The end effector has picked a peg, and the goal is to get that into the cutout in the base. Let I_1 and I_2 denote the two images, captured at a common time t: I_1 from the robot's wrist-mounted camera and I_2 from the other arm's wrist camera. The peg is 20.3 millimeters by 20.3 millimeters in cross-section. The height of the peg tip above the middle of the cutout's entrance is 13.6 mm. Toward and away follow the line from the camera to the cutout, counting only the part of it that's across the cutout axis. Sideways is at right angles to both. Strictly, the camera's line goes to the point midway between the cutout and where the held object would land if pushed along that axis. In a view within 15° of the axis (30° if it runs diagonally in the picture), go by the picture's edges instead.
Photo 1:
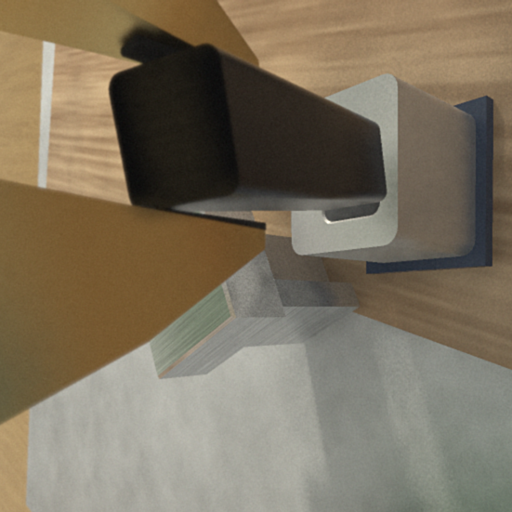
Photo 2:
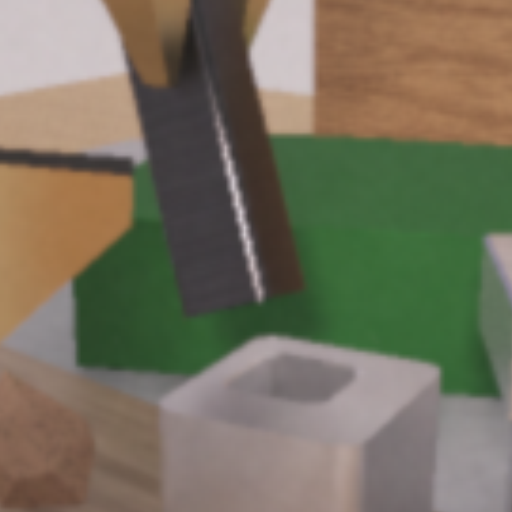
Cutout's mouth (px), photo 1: (349, 181)
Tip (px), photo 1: (347, 167)
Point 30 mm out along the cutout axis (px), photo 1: (271, 161)
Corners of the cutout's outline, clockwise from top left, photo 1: (322, 151), (378, 134), (378, 213), (323, 223)
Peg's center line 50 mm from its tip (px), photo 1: (248, 148)
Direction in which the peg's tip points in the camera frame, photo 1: [0.39, -0.21, 0.90]
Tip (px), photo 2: (246, 304)
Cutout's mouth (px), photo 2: (293, 377)
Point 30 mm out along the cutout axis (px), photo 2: (295, 234)
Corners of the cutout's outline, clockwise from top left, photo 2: (220, 385), (270, 351), (365, 369), (319, 405)
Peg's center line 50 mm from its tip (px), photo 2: (190, 68)
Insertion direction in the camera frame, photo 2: [-0.01, 0.94, 0.35]
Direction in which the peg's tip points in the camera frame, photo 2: [0.23, 0.97, 0.03]
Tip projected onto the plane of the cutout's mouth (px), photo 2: (246, 366)
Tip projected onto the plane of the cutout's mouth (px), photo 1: (379, 176)
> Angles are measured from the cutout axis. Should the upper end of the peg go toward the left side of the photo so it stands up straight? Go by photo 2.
No
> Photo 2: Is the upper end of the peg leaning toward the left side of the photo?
Yes
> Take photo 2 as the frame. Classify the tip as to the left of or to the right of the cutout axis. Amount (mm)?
Left, 10 mm
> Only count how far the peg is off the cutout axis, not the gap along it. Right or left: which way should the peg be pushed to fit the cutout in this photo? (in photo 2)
It should be pushed to the right.
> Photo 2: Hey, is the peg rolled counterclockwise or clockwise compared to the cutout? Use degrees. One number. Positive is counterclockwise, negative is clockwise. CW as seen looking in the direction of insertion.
2
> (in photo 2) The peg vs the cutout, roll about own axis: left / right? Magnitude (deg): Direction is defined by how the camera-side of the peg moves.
Right, 2°
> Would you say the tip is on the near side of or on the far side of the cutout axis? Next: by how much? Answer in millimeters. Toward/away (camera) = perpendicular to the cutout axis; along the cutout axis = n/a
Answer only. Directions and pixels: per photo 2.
Far side, 6 mm
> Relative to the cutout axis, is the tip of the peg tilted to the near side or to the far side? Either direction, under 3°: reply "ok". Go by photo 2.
Near side
